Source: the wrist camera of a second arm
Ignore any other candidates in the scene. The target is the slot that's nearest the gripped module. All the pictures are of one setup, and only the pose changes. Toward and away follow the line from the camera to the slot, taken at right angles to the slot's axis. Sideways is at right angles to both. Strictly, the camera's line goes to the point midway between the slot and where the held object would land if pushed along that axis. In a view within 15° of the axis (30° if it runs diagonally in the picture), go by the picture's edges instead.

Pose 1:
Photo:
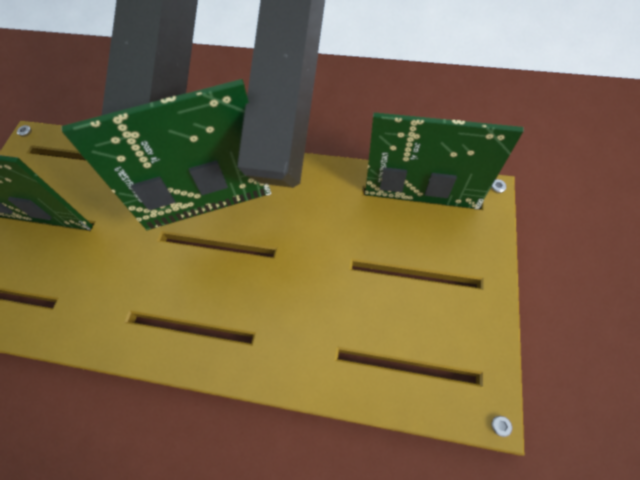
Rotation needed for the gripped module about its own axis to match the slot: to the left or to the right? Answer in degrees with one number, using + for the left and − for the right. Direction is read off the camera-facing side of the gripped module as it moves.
29

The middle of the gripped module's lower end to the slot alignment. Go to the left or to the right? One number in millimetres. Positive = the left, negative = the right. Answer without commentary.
3.2

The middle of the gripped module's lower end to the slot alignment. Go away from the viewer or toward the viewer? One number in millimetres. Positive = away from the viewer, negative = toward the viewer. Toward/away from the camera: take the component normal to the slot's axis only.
-2.4

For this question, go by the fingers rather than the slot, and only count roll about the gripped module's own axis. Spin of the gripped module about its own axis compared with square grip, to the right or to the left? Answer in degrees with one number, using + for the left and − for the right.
-29

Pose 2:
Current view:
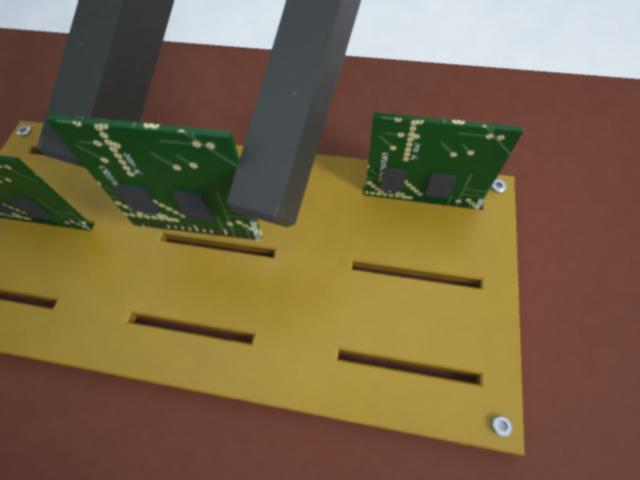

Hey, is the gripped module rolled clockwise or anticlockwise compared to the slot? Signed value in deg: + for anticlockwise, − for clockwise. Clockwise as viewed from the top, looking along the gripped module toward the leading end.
2

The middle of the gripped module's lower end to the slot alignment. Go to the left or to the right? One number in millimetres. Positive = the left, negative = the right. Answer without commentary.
-2.5

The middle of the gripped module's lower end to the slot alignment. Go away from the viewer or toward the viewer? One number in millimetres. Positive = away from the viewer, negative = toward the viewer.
2.7

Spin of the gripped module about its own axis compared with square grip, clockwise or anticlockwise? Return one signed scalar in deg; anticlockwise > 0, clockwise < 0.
11
